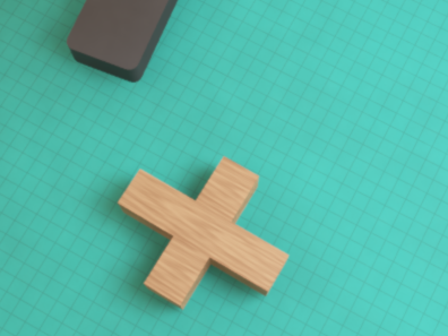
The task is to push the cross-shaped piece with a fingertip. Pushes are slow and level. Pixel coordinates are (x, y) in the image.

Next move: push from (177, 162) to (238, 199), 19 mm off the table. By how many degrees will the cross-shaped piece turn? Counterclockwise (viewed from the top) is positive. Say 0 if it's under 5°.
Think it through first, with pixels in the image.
In the image, it goes mostly right.
The center of mass is at (203, 233).
The push's line passes above the center of mass.
Pushing right, above the center of mass, turns it clockwise.
Answer: -29
